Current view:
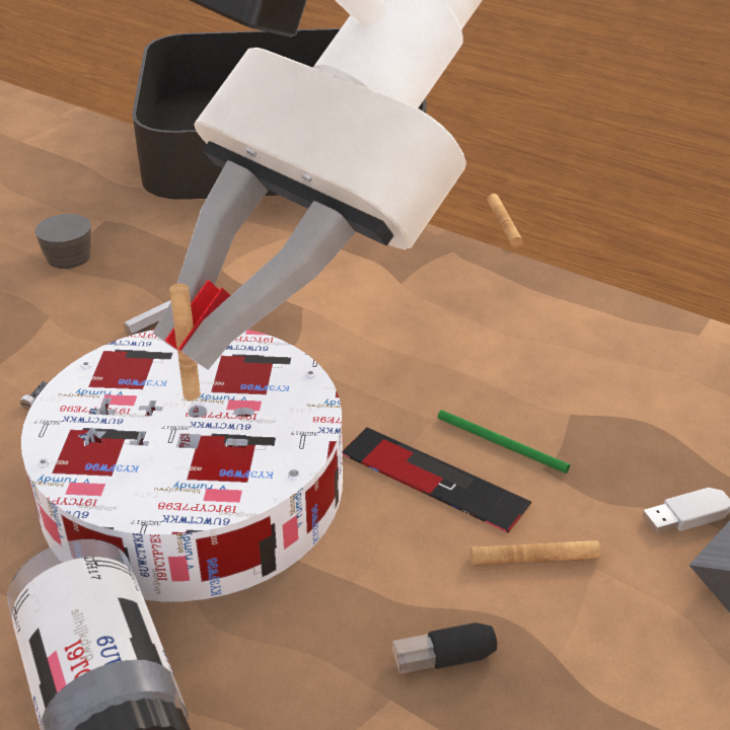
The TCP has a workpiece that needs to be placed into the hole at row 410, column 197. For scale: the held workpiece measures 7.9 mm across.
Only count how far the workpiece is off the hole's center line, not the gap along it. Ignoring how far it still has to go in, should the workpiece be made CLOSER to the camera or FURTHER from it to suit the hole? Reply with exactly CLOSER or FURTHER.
FURTHER

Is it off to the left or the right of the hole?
left
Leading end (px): (191, 394)
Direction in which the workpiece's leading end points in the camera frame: [-0.01, 0.79, 0.62]
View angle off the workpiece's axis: 50.7 deg

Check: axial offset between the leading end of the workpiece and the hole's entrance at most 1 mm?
No
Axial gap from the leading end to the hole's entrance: 16.9 mm
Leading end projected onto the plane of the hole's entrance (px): (195, 423)
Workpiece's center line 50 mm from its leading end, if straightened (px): (180, 303)
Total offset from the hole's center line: 9.0 mm
